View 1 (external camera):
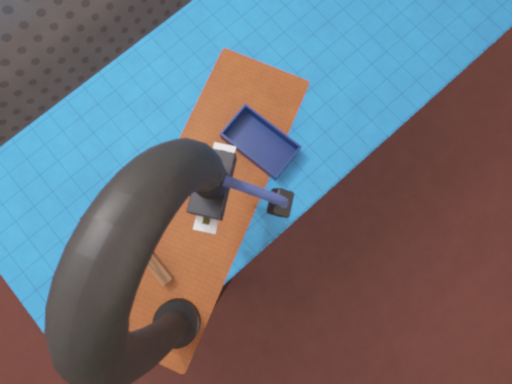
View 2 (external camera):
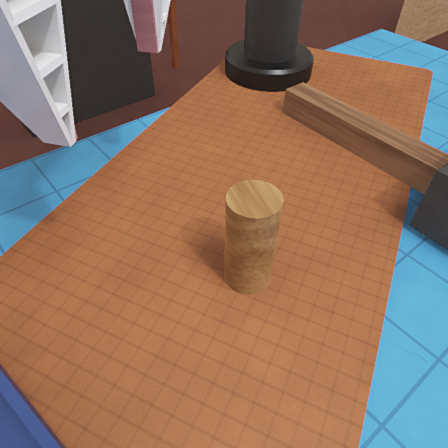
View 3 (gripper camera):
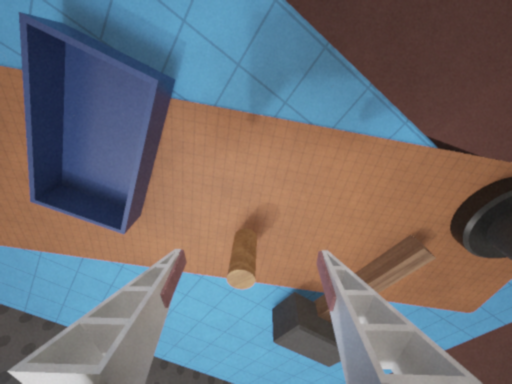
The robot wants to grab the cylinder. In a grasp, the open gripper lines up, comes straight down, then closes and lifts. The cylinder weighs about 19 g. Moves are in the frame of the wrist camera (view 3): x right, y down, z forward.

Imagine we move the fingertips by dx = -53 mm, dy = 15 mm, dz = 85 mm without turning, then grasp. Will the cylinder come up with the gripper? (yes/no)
no
